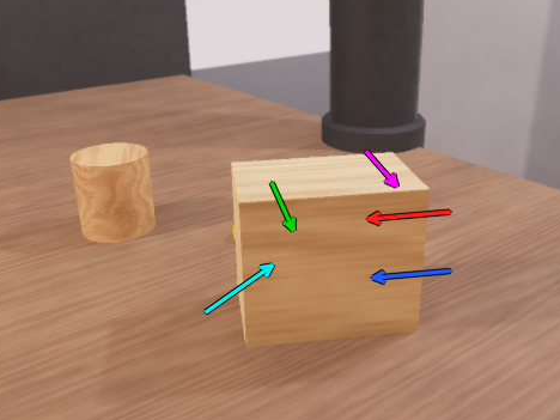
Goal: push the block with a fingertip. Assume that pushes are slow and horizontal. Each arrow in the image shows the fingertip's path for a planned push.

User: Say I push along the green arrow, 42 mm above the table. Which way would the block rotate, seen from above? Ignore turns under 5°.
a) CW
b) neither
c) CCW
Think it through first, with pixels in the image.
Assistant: The push goes from (272, 183) to (293, 229).
In the image, it goes mostly down.
The center of mass is at (322, 245). Projected to the push's height, it's at (323, 228).
The push's line passes left of the center of mass.
Pushing down, left of the center of mass, turns it counterclockwise.
Answer: c
